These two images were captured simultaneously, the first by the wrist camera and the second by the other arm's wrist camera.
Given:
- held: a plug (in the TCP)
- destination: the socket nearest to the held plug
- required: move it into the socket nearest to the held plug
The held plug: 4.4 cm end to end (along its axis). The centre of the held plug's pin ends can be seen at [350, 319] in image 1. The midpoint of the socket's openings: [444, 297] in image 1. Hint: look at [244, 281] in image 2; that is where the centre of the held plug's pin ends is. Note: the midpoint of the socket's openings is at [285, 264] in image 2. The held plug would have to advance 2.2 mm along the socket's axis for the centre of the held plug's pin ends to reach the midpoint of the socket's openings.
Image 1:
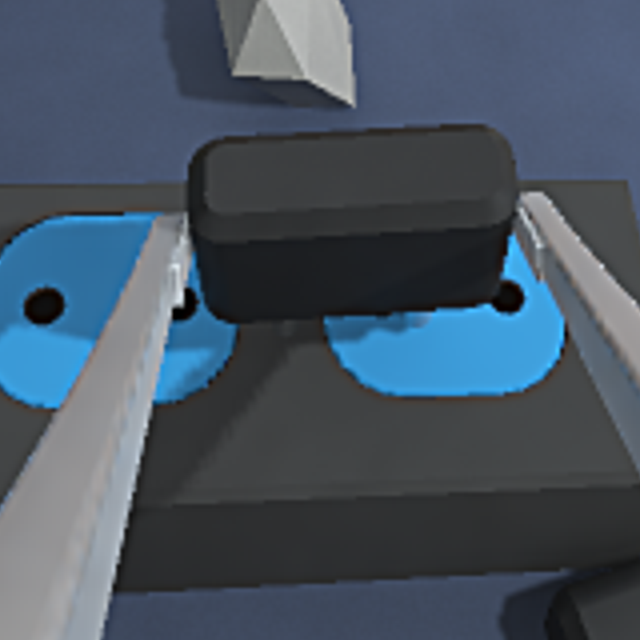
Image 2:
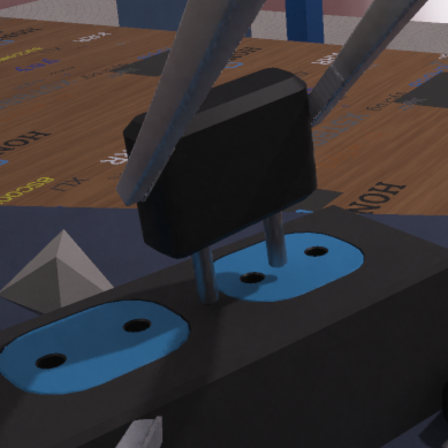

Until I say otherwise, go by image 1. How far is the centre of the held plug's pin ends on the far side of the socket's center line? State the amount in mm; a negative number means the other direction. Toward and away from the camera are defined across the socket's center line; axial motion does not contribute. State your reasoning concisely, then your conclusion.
Image 1: tip at [350, 319], socket at [444, 297]
Image 2: tip at [244, 281], socket at [285, 264]
Let g be the gap along the axis, d the offset away from image 1's camera, and s the offset to the right in image 1
s ≈ -12.3 mm
In image 1 it looks -7.3 mm out along the axis: 0.47 g + 0.88 d + 0.05 s = -7.3
In image 2 it looks -3.1 mm out along the axis: 0.9 g + 0.41 d + 0.13 s = -3.1
Solving: g = 2.4 mm, d = -8.9 mm
So: -8.9
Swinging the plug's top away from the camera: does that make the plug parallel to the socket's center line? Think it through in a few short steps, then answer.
Tip at [350, 319]
30 mm back along its center line: [352, 224]
If it were straight, that would be at [374, 213]
The difference has a component of 15.9 px toward the camera
At about 7.01 px/mm, that's 15.9 / 7.01 = 2.3 mm
Its top leans asin(2.3 / 30) = 4° that way, so its tip points away from the camera
So: yes
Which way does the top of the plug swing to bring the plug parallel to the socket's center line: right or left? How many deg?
right, 4 degrees
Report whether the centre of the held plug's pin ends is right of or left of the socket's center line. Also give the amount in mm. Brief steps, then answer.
Tip at [350, 319], socket at [444, 297]
Gap along the axis ≈ 2.2 mm
Pushed straight in, it lands at [349, 326]
Its miss has a component of 83.6 px left
Scale that way ≈ 6.8 px/mm
Offset = 83.6 / 6.8 = 12.3 mm
So: left, 12.3 mm
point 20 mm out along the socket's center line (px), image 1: [465, 230]
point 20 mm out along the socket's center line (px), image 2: [279, 184]
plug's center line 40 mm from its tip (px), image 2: [219, 114]
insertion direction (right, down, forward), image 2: [0.03, 0.95, 0.32]
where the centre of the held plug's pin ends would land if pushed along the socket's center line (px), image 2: [245, 290]
